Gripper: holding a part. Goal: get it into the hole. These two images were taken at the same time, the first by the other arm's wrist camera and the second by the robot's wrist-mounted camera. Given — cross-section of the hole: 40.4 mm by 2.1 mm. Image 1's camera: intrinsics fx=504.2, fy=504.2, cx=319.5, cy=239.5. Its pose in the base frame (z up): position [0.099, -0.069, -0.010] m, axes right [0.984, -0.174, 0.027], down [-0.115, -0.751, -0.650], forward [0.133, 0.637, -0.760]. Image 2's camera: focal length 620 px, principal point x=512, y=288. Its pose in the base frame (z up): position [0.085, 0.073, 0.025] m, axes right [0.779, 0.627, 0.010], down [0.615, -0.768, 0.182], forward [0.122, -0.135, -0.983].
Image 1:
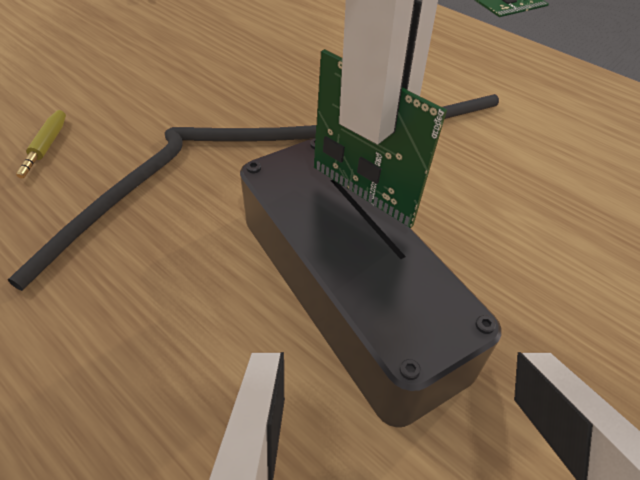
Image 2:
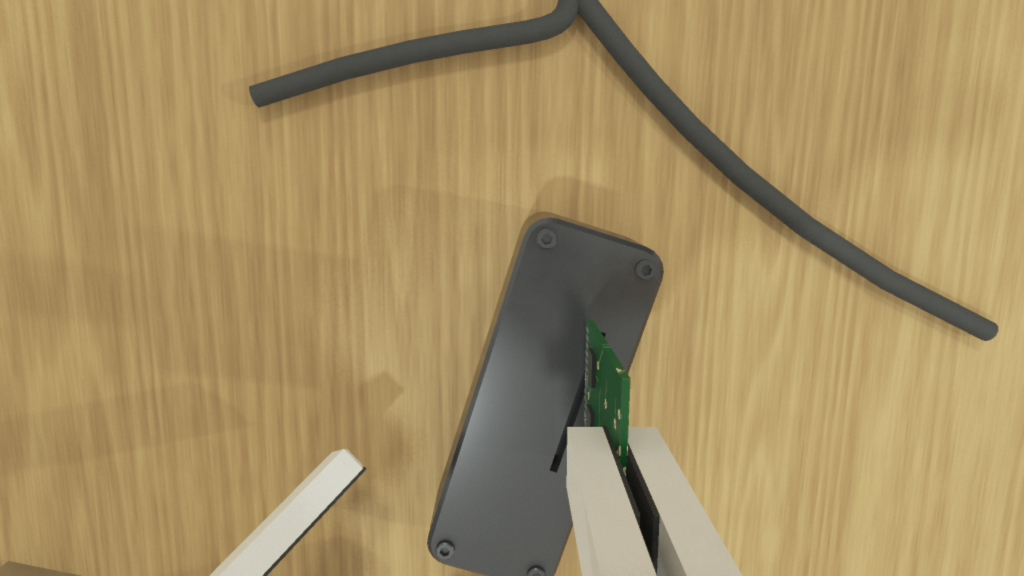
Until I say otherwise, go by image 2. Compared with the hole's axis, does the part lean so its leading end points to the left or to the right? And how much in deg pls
Left, 1°
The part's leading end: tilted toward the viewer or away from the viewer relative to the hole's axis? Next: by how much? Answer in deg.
Toward, 1°
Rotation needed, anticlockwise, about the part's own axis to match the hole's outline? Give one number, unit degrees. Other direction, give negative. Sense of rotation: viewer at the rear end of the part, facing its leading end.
-18
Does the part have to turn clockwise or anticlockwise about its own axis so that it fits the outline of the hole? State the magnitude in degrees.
Clockwise, 18°
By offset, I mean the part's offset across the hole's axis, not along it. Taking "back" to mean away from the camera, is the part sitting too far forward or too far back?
too far forward
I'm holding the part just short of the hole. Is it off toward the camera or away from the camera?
It's off toward the camera.
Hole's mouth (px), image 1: x=365, y=216
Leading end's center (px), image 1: x=361, y=195
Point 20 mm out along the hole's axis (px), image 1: x=372, y=170
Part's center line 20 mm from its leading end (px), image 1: x=369, y=146
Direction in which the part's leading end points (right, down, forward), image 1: [-0.06, 0.65, 0.76]
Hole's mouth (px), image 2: x=577, y=403
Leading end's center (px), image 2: x=587, y=396
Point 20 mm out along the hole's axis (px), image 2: x=586, y=435
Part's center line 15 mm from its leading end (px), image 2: x=597, y=420
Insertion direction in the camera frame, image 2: [-0.01, -0.18, 0.98]
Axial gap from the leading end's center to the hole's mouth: 5.3 mm
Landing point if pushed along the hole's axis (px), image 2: x=584, y=388
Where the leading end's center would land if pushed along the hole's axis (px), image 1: x=359, y=207
